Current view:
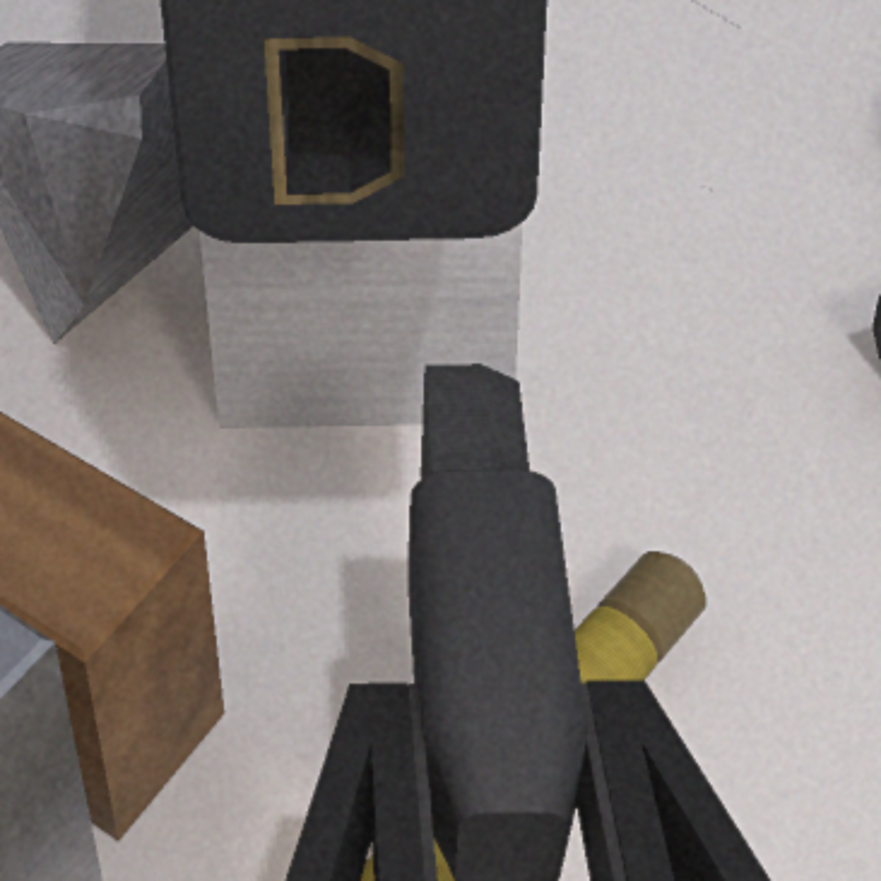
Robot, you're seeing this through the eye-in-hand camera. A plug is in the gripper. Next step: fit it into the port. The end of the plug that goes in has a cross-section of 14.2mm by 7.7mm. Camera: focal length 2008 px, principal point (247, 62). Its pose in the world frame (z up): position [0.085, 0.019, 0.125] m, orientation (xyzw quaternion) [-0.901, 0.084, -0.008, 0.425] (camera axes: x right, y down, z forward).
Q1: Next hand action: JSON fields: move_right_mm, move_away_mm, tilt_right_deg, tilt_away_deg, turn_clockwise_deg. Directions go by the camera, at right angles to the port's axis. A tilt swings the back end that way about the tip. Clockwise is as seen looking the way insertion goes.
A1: {"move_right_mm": -9.2, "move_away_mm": -30.2, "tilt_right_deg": -1, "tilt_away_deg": -2, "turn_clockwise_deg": -1}
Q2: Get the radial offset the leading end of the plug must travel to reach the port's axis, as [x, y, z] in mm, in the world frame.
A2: [-9.9, 1.8, 30.0]
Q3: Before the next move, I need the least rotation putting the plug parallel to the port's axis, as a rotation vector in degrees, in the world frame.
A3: [-2, 0, -1]
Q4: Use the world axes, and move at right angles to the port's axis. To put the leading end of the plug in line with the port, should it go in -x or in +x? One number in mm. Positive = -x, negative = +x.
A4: +9.9
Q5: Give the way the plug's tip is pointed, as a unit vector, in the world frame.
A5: [0.17, 0.99, 0.03]
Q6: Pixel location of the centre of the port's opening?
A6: (336, 122)
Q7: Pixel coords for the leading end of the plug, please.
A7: (468, 417)
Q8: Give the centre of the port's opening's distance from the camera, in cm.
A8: 15.0 cm
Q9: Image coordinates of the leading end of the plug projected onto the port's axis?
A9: (337, 152)
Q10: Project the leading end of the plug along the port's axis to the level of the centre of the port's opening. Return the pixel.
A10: (466, 387)
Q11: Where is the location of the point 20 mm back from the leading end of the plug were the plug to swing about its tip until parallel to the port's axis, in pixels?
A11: (484, 625)
